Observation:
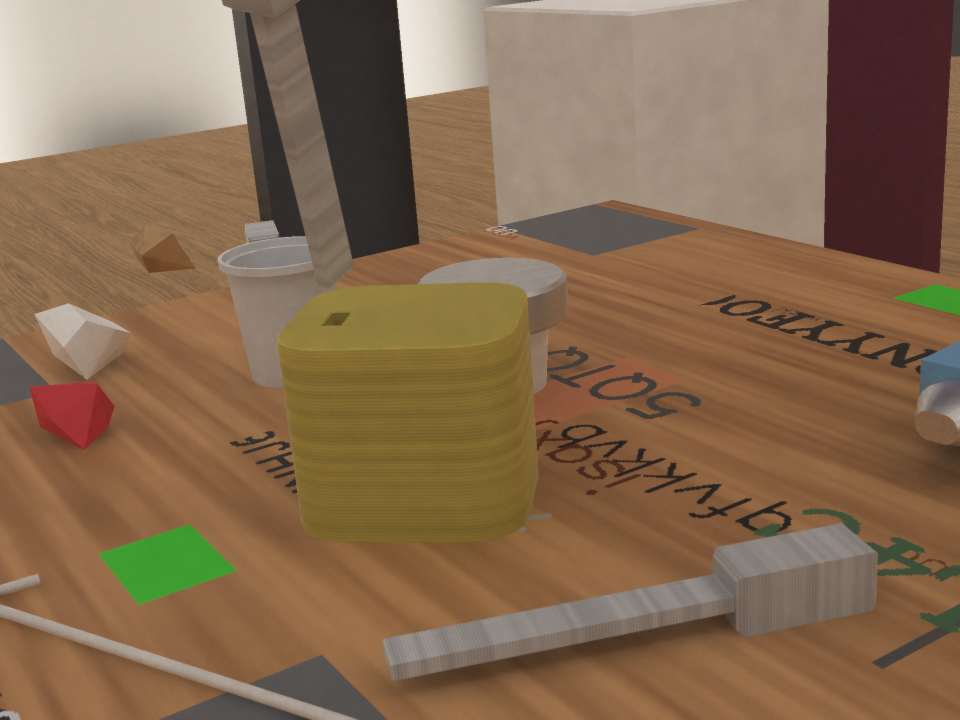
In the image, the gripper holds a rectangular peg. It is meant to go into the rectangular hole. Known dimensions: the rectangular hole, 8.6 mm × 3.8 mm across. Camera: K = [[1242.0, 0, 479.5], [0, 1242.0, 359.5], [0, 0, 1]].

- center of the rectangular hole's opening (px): [336, 318]
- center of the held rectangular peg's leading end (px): [336, 277]
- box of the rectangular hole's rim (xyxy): [320, 310, 351, 325]
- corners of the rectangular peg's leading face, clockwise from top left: [318, 286], [342, 264], [354, 267], [329, 290]
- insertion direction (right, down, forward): [0.07, 0.94, 0.34]
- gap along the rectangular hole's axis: 9.3 mm
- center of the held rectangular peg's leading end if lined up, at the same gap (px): [330, 271]
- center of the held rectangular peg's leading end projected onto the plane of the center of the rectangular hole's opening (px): [341, 323]
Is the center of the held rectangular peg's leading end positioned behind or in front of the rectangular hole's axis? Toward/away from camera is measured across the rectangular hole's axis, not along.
in front
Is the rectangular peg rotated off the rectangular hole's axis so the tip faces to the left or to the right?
right
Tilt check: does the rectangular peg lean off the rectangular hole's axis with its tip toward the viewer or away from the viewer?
away
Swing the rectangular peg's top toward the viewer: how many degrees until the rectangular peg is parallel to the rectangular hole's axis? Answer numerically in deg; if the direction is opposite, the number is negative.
-20
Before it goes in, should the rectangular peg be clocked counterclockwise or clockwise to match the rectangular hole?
counterclockwise
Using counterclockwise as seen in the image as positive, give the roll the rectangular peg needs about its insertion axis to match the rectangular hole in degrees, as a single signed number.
26
